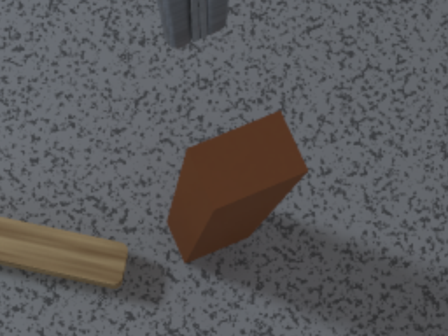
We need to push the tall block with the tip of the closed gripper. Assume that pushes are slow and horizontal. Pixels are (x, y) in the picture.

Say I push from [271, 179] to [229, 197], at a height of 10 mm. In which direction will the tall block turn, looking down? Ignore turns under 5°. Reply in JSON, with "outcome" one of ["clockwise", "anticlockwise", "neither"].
{"outcome": "anticlockwise"}
